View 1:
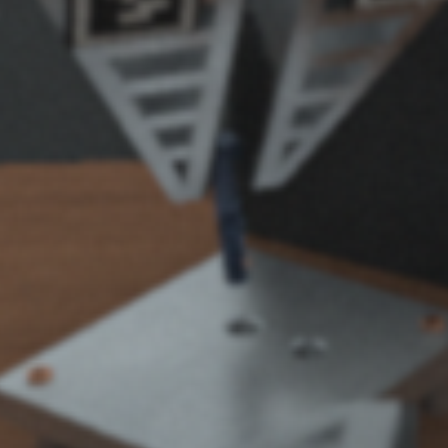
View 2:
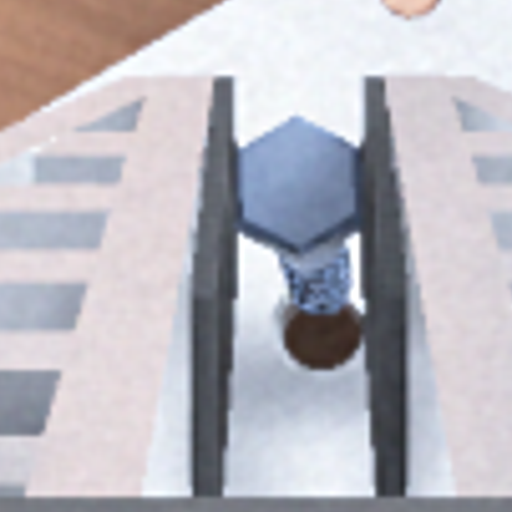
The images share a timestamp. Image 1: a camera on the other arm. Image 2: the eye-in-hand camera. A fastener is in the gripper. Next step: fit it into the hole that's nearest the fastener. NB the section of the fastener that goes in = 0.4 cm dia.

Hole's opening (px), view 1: (243, 326)
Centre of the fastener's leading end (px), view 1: (236, 280)
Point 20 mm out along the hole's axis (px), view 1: (232, 215)
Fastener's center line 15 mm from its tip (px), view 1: (225, 196)
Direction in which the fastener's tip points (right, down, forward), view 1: [0.05, 0.88, 0.47]
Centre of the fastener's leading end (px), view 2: (320, 282)
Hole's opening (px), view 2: (321, 327)
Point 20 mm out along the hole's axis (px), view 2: (318, 259)
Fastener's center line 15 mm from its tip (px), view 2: (307, 226)
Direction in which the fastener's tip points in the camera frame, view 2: [0.05, 0.35, 0.94]
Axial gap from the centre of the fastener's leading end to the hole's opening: 7.8 mm
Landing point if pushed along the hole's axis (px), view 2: (321, 307)
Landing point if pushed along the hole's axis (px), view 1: (241, 323)
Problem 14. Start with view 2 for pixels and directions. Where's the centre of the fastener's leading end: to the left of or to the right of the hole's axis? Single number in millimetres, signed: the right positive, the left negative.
0.0
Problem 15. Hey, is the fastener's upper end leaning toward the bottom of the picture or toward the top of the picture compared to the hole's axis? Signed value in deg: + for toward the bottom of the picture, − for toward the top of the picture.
0
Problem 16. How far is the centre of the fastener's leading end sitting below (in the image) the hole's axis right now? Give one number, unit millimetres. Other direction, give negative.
-1.2
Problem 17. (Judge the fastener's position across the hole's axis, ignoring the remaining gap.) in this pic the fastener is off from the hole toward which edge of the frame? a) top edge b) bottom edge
a
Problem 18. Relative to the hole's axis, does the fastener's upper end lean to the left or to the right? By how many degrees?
2 degrees left
